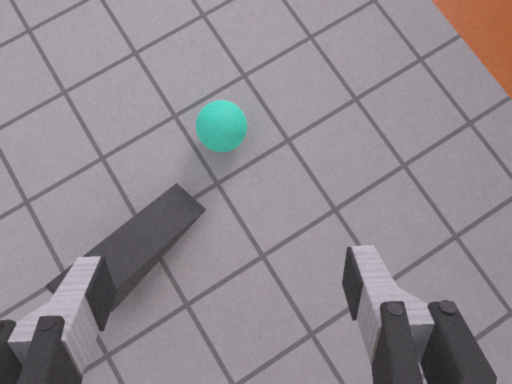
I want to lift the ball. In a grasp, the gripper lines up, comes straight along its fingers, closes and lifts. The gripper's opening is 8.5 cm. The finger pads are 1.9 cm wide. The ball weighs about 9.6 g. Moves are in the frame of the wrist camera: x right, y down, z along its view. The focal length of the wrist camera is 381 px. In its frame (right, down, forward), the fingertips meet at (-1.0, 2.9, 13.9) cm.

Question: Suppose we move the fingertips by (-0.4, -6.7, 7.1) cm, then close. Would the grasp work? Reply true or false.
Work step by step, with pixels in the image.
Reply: Open fingertips: (152, 125) and (306, 119)
Their height above the table: 3.8 cm
Way in: clear.
Between the pads: nothing. They close 0.4 cm short of it.
Answer: false

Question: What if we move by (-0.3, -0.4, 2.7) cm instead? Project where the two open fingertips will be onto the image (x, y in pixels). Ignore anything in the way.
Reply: (128, 251) and (323, 243)

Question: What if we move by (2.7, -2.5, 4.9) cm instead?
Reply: (204, 202) and (376, 195)
